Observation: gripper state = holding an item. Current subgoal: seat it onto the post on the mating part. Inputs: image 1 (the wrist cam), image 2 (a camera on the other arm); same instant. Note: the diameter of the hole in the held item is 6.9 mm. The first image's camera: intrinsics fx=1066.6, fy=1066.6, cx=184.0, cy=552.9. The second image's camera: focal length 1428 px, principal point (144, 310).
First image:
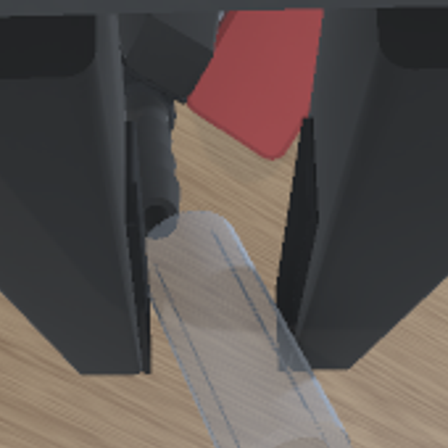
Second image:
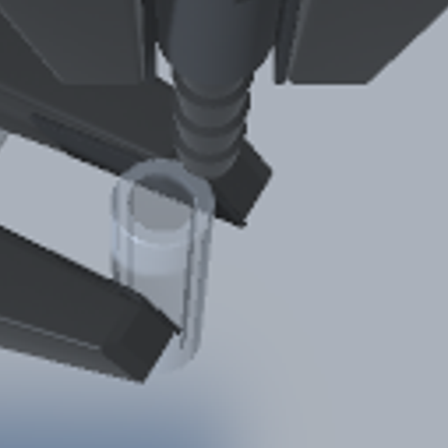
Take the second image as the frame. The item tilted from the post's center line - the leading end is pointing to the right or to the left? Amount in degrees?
right, 1 degree
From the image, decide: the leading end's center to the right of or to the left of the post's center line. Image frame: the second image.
left
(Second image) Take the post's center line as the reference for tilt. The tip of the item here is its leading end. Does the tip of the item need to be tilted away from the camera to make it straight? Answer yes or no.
no
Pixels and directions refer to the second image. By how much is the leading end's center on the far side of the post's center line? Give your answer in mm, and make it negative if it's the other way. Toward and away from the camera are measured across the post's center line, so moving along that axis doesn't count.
-0.4
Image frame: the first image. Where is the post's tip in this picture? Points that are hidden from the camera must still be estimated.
(155, 218)
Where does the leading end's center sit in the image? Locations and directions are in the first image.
(187, 254)
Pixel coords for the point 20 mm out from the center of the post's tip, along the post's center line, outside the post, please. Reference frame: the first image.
(169, 321)
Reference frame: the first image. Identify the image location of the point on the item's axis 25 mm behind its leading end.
(272, 425)
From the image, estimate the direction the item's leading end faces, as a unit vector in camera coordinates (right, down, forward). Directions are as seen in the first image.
[-0.29, -0.75, 0.59]
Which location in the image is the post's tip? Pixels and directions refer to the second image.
(207, 152)
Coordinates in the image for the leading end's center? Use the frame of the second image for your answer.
(162, 201)
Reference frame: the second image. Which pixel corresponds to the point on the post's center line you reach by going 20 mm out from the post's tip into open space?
(202, 218)
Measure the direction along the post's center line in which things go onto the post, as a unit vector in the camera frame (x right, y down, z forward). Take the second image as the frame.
[-0.02, -0.24, -0.97]
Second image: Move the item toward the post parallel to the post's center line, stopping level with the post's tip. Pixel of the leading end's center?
(161, 154)
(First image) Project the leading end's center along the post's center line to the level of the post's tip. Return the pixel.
(176, 188)
